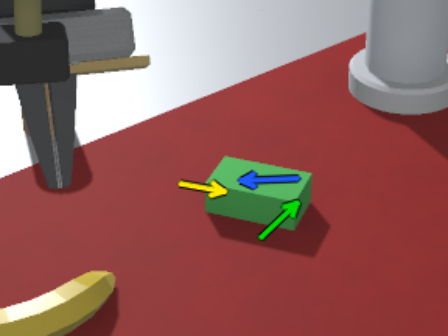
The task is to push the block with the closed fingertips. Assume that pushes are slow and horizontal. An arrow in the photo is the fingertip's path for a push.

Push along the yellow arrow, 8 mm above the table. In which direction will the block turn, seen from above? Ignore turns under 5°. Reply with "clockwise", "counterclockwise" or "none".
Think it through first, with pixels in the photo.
The push goes from (180, 183) to (224, 191).
In the photo, it goes mostly right.
The center of mass is at (258, 192). Projected to the push's height, it's at (258, 197).
The push's line passes through the center of mass.
Pushing right, through the center of mass, slides it with almost no turn.
Answer: none
